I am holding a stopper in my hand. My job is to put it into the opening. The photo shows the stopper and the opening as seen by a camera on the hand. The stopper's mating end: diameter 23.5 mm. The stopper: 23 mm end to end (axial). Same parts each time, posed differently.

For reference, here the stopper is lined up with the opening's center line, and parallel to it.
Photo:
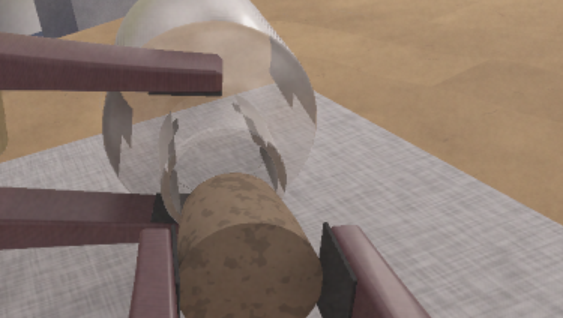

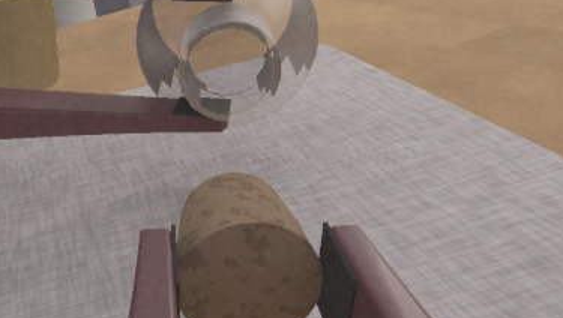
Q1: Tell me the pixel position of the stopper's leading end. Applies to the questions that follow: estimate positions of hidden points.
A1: [231, 218]
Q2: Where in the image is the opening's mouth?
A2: [229, 73]
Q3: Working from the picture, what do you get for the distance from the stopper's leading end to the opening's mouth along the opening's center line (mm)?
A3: 56.8 mm

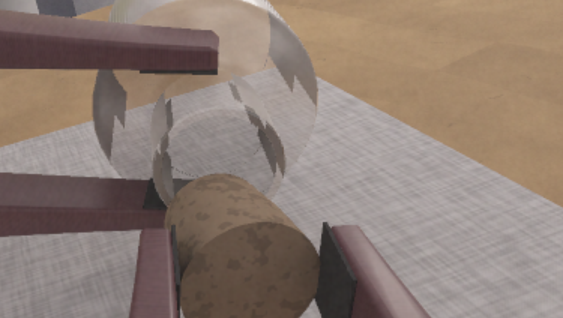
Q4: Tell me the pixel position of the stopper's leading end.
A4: [214, 219]
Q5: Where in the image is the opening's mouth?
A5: [219, 169]
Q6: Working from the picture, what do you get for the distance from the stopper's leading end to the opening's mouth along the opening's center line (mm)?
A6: 9.3 mm

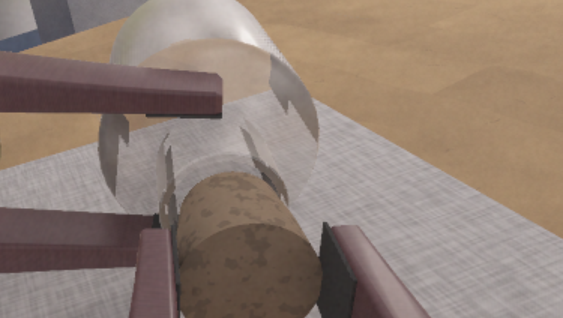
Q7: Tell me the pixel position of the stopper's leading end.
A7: [229, 216]
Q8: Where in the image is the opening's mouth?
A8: [224, 212]
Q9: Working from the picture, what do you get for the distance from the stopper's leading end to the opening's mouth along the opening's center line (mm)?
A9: 7.3 mm

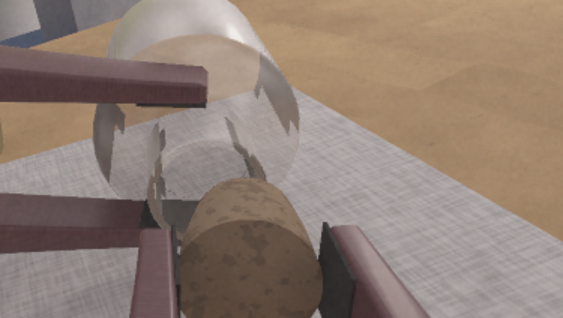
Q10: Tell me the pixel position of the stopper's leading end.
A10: [244, 223]
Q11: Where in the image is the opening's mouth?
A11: [207, 194]
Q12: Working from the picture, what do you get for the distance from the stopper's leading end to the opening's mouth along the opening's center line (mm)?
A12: 19.3 mm

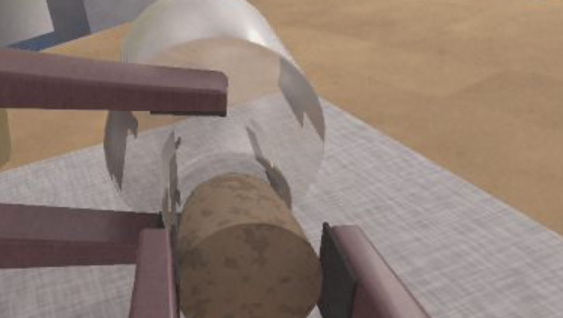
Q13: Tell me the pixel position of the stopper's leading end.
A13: [231, 218]
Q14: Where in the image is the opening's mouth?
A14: [226, 209]
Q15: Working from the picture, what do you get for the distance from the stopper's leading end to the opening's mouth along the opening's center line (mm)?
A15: 7.6 mm

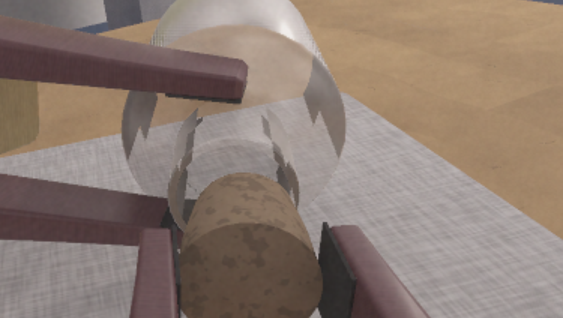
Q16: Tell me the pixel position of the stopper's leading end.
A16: [243, 217]
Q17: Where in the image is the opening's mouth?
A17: [232, 197]
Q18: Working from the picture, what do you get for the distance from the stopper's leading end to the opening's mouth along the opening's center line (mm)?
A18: 8.1 mm

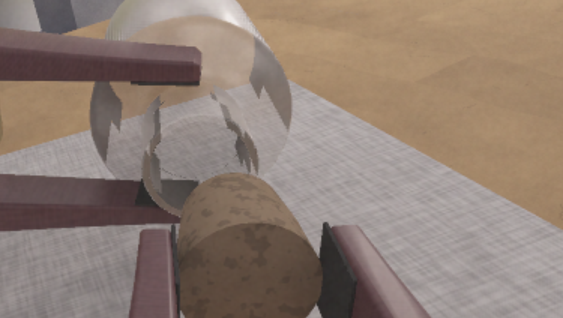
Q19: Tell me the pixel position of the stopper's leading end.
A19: [231, 218]
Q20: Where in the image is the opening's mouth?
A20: [200, 169]
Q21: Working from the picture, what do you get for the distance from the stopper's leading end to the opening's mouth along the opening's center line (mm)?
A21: 25.3 mm
